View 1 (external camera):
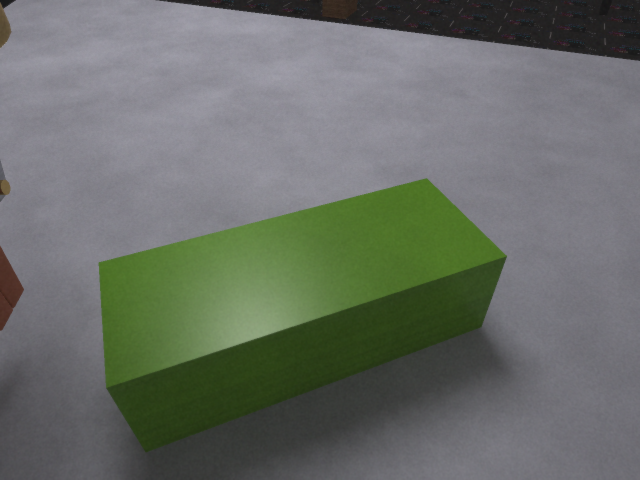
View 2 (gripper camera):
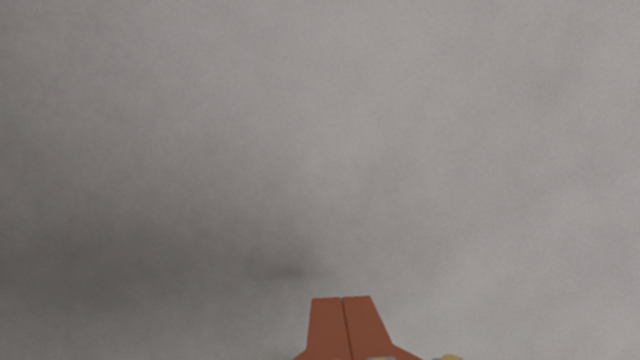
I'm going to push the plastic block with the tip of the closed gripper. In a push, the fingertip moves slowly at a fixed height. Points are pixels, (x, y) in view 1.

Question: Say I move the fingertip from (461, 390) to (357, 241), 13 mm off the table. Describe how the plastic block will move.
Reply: It slides, and turns counterclockwise by about 45° (seen from above).
